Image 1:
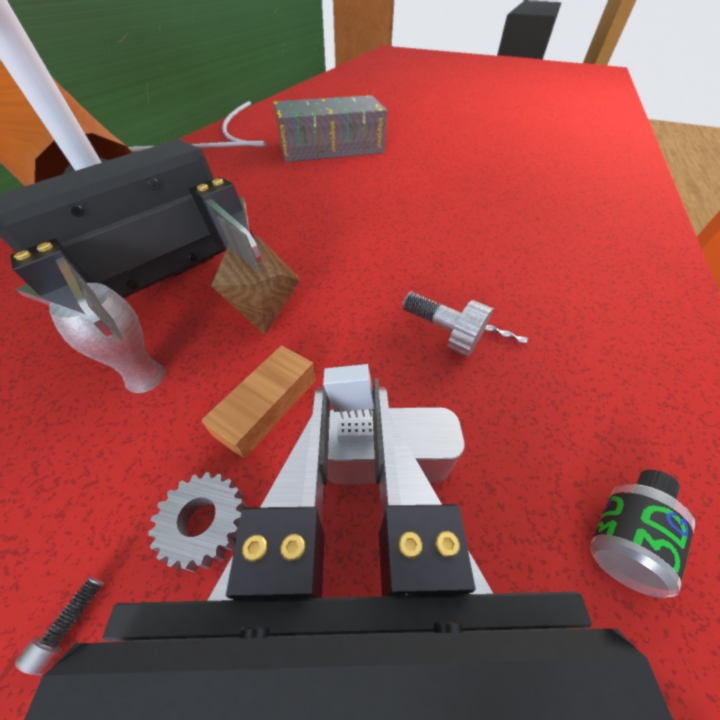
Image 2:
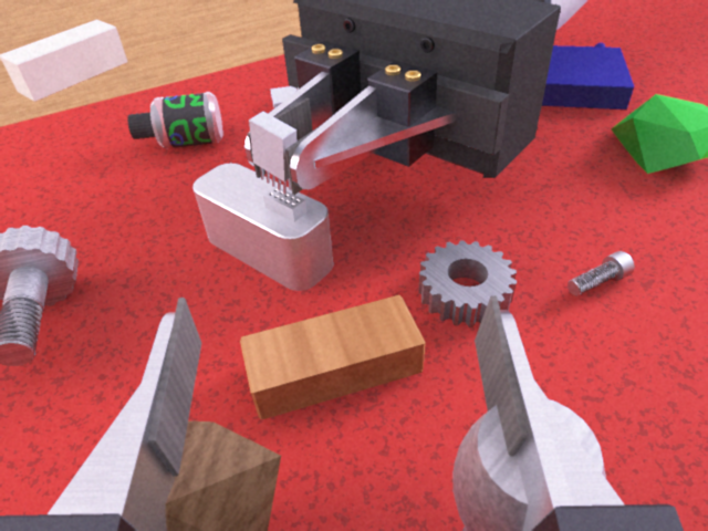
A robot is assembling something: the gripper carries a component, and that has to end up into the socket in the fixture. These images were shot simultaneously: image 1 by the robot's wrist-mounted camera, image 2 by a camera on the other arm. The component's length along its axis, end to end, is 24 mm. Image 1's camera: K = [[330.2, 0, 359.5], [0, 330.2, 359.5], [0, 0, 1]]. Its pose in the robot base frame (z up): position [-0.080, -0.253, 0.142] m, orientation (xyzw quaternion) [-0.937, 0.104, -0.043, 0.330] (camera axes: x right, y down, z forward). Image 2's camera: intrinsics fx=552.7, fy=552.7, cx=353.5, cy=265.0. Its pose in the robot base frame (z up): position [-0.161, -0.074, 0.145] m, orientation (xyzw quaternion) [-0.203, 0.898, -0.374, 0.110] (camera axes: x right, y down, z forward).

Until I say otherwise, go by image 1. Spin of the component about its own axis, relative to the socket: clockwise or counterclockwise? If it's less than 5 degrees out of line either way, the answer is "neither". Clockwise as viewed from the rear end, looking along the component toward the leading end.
neither

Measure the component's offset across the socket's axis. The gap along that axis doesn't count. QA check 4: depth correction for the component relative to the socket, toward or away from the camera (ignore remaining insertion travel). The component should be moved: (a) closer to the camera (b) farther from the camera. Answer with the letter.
a

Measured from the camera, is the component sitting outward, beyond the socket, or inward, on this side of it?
Outward

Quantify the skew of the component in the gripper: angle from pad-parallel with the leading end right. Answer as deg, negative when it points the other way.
9

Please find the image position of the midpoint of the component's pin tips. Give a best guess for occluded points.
[356, 413]

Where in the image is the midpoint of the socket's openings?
[356, 427]

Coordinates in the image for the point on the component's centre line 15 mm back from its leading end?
[350, 390]

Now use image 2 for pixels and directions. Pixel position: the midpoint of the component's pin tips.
[276, 184]

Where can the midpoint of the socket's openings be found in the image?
[283, 197]

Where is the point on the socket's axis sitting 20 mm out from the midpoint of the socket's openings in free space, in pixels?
[275, 147]

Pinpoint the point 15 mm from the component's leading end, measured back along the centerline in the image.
[274, 148]

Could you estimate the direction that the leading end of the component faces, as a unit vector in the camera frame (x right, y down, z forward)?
[-0.06, 0.64, 0.77]

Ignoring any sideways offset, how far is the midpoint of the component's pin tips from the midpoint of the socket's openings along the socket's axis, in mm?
6.7 mm

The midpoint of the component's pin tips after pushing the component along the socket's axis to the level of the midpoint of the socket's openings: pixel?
[279, 200]

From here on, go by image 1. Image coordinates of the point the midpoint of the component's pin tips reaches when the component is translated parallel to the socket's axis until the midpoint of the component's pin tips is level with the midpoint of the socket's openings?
[356, 422]
